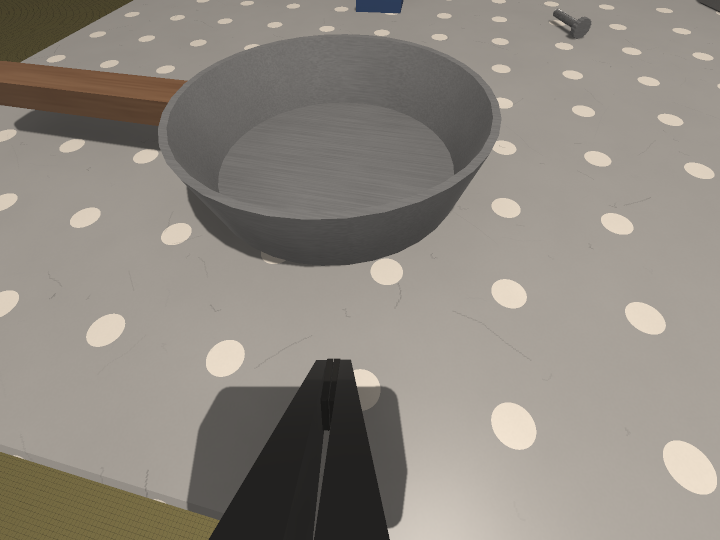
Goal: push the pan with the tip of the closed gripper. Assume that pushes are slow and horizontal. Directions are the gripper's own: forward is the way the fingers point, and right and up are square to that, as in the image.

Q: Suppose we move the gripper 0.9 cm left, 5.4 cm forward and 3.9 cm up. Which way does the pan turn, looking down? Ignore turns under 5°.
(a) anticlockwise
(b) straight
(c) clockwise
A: b
